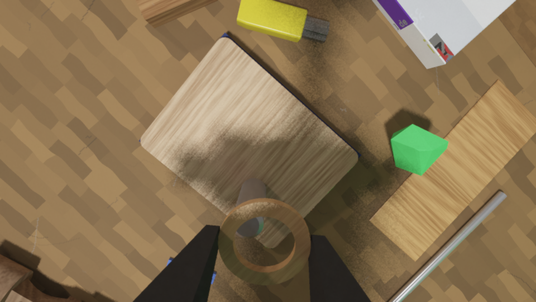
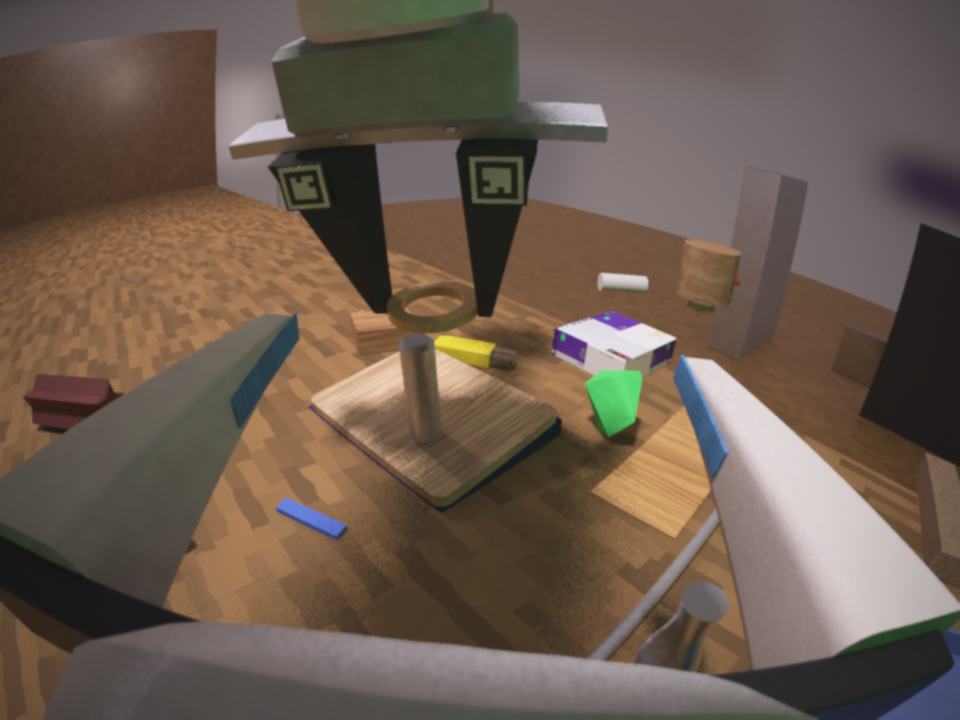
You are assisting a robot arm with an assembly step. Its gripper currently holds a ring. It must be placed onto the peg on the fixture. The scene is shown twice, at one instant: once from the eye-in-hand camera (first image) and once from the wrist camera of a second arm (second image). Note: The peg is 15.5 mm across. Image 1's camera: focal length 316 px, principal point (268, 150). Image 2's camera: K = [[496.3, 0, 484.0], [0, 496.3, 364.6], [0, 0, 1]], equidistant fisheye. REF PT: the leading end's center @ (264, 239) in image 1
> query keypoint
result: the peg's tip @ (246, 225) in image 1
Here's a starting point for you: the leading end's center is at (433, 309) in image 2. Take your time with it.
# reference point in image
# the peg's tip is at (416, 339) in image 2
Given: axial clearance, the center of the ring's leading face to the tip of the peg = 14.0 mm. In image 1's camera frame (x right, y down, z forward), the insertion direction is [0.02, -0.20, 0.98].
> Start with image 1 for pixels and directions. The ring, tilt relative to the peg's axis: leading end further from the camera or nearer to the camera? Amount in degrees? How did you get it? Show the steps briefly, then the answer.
If it were straight, the ring would be seen about 27° from end-on
It's seen about 30° from end-on
Its tail end leans 30 - 27 = 3° further from the camera, so its leading end points nearer to the camera
Final answer: Nearer, 3°
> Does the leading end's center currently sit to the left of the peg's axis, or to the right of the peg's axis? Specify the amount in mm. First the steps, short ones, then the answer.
Leading end at (264, 239), peg at (246, 225)
Gap along the axis ≈ 14.0 mm
Pushed straight on, it lands at (265, 225)
Its miss has a component of 18.5 px to the right
Scale that way ≈ 2.16 px/mm
Offset = 18.5 / 2.16 = 8.6 mm
Final answer: Right, 8.6 mm
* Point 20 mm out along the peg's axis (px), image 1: (242, 246)
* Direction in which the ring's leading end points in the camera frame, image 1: [0.04, -0.25, 0.97]
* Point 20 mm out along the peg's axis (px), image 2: (411, 296)
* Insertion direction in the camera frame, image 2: [0.02, 0.85, 0.53]
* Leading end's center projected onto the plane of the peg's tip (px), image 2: (436, 339)
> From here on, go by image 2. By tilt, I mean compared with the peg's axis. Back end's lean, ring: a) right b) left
b
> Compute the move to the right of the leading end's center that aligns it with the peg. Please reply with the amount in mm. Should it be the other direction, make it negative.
-8.5
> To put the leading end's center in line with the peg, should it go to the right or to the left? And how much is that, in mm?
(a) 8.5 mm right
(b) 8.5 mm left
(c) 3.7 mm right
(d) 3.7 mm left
b
